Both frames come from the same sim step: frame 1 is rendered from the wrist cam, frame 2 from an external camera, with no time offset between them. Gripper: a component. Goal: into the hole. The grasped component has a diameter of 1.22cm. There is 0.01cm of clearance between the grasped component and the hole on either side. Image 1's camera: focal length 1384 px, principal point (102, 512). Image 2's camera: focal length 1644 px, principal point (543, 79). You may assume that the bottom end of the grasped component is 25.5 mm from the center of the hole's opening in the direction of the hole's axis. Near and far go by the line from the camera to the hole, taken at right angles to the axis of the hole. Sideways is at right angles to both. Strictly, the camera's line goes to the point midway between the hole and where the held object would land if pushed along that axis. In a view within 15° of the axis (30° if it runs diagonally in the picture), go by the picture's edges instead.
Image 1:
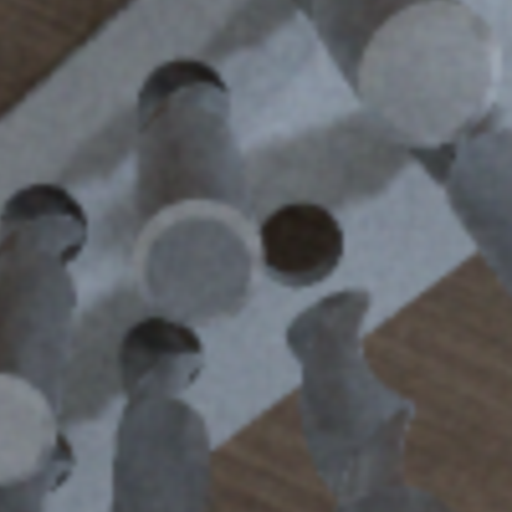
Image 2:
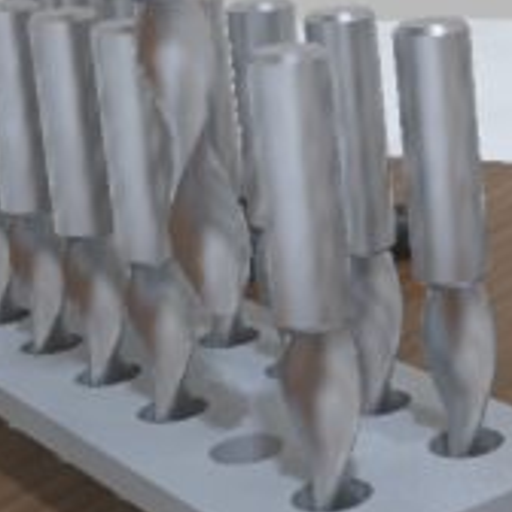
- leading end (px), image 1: (328, 317)
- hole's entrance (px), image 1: (299, 246)
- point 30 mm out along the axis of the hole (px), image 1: (322, 319)
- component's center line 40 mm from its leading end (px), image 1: (374, 476)
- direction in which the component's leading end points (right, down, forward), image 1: [0.02, -0.52, 0.85]
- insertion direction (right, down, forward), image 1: [0.03, -0.47, 0.88]
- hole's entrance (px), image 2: (246, 449)
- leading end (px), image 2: (220, 305)
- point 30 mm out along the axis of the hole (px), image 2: (227, 276)
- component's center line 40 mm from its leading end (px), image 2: (177, 65)
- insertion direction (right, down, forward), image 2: [0.07, 0.98, 0.19]
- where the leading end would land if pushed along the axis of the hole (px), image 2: (237, 452)
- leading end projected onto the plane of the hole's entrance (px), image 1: (308, 255)

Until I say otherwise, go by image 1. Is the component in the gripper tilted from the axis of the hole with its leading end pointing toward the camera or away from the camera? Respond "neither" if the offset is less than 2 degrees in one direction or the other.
toward

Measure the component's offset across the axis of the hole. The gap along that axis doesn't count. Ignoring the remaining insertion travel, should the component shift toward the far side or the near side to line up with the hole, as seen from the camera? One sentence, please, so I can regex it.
It should shift toward the near side.

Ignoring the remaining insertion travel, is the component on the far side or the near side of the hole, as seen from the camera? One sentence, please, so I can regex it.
It is on the far side.
